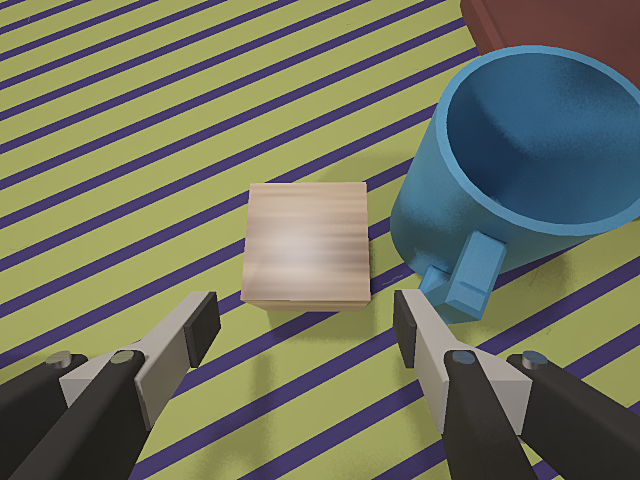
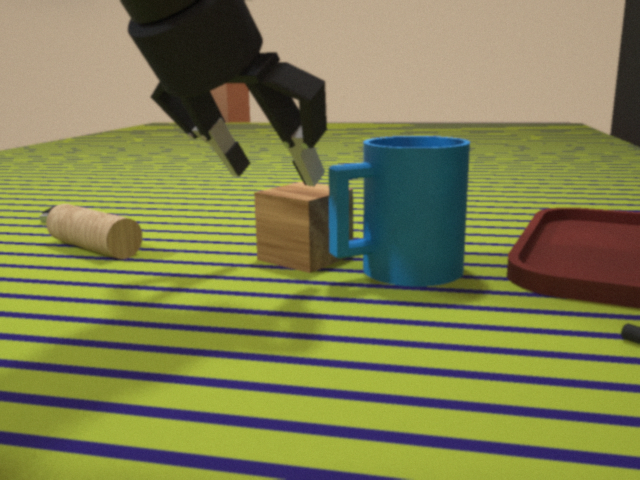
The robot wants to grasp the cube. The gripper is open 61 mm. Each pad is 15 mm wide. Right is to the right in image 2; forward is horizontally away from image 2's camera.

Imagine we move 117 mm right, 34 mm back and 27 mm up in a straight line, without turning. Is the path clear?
No.
